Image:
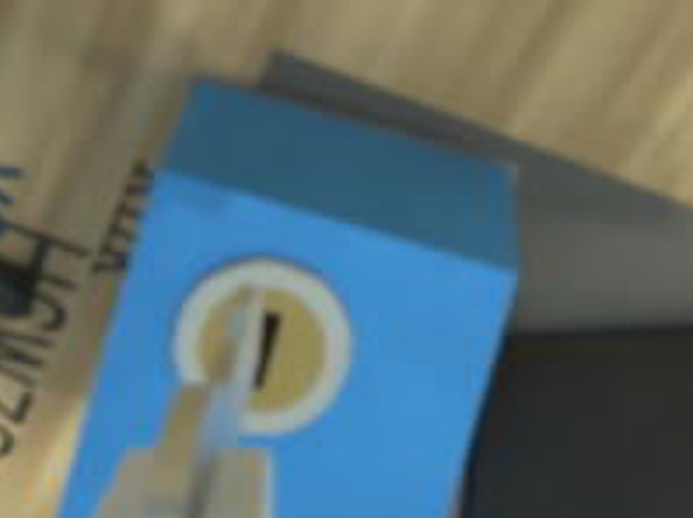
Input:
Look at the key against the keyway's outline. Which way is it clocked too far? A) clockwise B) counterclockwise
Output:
B

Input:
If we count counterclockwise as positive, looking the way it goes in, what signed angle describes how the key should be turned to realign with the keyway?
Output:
-16°

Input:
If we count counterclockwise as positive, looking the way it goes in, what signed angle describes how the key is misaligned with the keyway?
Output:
16°

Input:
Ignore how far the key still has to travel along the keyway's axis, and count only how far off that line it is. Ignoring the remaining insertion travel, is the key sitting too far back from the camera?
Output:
No.

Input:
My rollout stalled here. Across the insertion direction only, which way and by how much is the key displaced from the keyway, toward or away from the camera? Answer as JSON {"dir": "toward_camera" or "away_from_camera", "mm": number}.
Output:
{"dir": "toward_camera", "mm": 14.2}

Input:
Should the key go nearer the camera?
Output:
No
